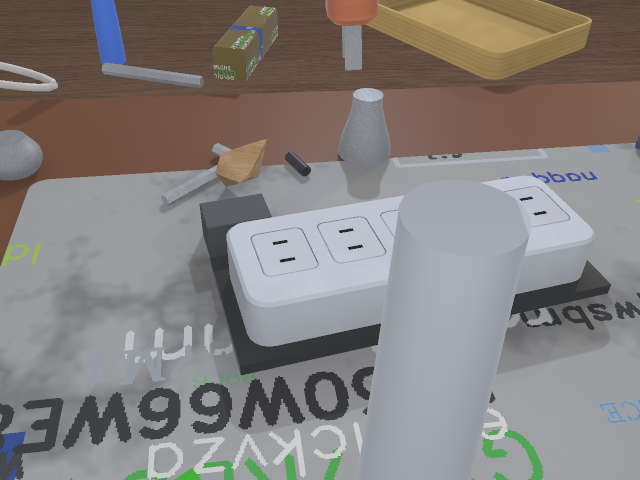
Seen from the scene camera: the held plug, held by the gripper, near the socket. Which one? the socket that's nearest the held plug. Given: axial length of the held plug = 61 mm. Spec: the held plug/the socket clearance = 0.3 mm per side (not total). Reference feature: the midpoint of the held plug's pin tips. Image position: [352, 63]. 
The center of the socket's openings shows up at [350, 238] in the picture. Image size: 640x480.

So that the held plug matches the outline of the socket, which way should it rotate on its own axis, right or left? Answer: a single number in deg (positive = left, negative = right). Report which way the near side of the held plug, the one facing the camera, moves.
-15
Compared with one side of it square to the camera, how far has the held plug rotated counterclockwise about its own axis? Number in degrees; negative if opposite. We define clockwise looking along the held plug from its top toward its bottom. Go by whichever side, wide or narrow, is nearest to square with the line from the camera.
5
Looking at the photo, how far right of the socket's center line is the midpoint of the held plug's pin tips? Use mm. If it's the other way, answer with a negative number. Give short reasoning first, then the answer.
Bottom at [352, 63], socket at [350, 238]
Gap along the axis ≈ 80.4 mm
Pushed straight in, it lands at [343, 228]
Its miss has a component of 8.2 px left
Scale that way ≈ 2.17 px/mm
Offset = 8.2 / 2.17 = 3.8 mm
Answer: -3.8
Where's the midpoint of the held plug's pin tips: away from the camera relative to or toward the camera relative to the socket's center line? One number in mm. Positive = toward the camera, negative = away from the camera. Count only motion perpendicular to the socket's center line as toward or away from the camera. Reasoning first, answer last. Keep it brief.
Bottom at [352, 63], socket at [350, 238]
Gap along the axis ≈ 80.4 mm
Pushed straight in, it lands at [343, 228]
Its miss has a component of 10.2 px away from the camera
Scale that way ≈ 1.32 px/mm
Offset = 10.2 / 1.32 = 7.7 mm
Answer: -7.7
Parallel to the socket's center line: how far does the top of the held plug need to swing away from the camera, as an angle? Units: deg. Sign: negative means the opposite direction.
-1
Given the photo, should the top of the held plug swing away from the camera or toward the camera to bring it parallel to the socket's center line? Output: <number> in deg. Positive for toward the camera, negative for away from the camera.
1
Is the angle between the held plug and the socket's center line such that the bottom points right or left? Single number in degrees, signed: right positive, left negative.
4
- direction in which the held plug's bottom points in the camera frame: [0.05, 0.80, 0.60]
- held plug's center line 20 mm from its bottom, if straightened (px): [354, 11]
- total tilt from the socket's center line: 4 deg
